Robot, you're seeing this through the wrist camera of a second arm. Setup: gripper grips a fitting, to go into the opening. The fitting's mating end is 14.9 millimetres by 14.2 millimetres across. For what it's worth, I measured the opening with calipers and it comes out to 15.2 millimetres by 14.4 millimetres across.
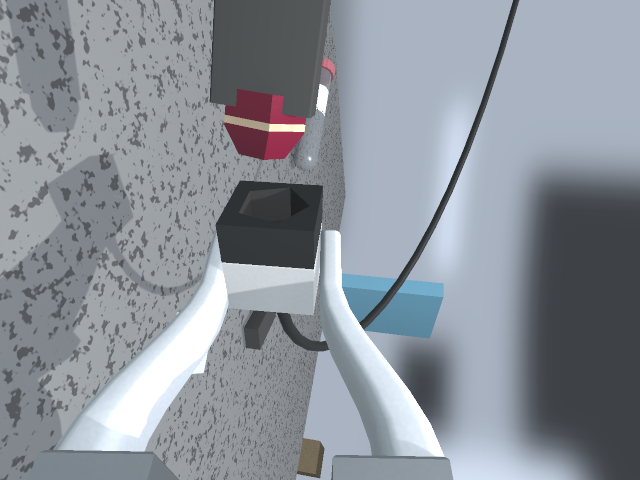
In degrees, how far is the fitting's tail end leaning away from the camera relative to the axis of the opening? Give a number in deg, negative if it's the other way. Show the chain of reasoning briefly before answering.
If it were straight, the fitting would be seen about 66° from end-on
It's seen about 79° from end-on
Its tail end leans 79 - 66 = 13° farther from the camera, so its tip points closer to the camera
Answer: 13
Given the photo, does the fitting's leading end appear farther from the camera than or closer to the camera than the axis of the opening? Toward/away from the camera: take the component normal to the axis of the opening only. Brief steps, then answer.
Tip at [261, 154], opening at [273, 203]
Gap along the axis ≈ 12.2 mm
Pushed straight in, it lands at [265, 207]
Its miss has a component of 4.0 px closer to the camera
Scale that way ≈ 2.39 px/mm
Offset = 4.0 / 2.39 = 1.7 mm
Answer: closer
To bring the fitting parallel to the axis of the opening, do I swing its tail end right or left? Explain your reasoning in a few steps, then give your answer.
Tip at [261, 154]
20 mm back along its center line: [271, 43]
If it were straight, that would be at [253, 43]
The difference has a component of 18.7 px right
At about 5.82 px/mm, that's 18.7 / 5.82 = 3.2 mm
Its tail end leans asin(3.2 / 20) = 9° that way, so its tip points left
Answer: left
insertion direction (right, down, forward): [-0.02, 0.81, 0.59]
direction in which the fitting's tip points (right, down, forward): [-0.15, 0.92, 0.37]
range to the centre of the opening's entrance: 8.9 cm
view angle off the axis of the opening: 59°
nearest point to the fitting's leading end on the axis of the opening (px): [270, 151]
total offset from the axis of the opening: 2.5 mm
